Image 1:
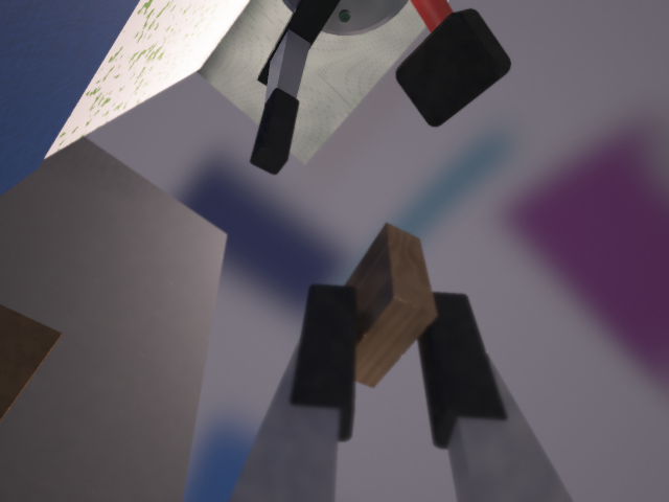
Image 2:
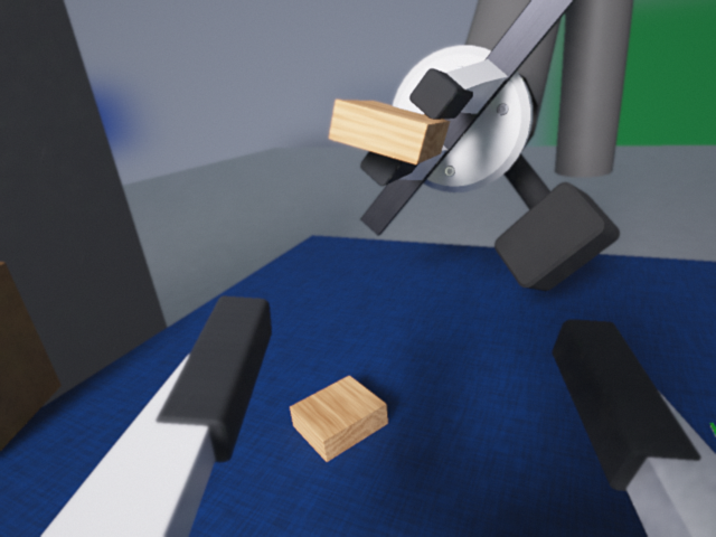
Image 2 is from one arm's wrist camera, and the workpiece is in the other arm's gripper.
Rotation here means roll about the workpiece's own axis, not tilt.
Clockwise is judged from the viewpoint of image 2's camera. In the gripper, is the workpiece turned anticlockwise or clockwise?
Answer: anticlockwise

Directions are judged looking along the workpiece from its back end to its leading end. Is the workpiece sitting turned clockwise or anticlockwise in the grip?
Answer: clockwise

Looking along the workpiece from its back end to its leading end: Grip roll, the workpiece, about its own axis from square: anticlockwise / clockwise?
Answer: clockwise

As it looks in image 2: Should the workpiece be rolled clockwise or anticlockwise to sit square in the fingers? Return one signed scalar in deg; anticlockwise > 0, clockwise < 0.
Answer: -24
